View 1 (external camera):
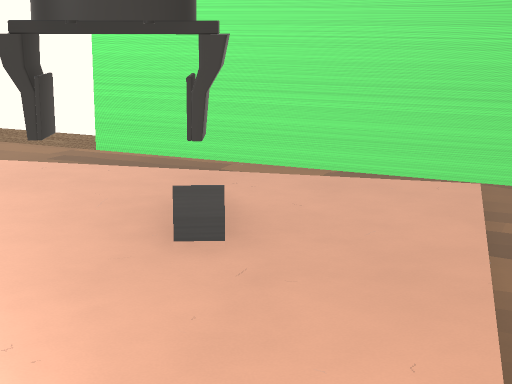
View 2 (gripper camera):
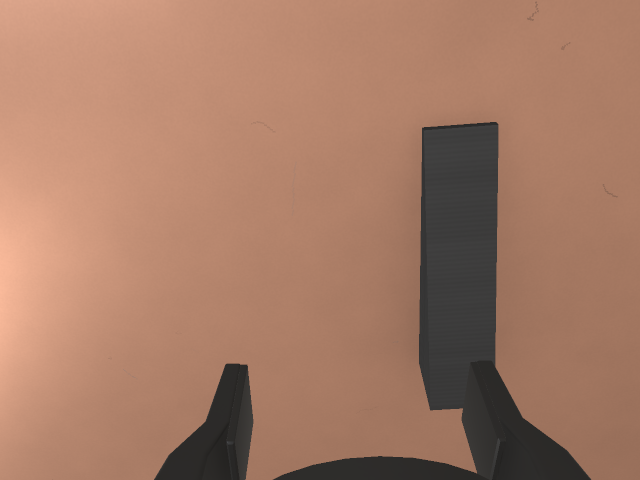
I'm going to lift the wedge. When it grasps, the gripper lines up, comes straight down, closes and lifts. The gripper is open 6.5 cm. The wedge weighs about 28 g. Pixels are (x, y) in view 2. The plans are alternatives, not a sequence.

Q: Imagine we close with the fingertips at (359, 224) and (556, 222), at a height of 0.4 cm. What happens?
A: It's held firmly, and lifts cleanly.

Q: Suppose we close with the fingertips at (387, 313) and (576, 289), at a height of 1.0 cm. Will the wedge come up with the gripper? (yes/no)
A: yes

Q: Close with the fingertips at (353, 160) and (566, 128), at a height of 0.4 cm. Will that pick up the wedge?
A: Yes.

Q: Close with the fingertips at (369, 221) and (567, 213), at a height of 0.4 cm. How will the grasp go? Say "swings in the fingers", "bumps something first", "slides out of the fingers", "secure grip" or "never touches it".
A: secure grip

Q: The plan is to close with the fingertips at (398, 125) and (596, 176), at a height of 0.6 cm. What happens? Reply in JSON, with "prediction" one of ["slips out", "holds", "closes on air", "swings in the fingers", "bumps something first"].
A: {"prediction": "slips out"}
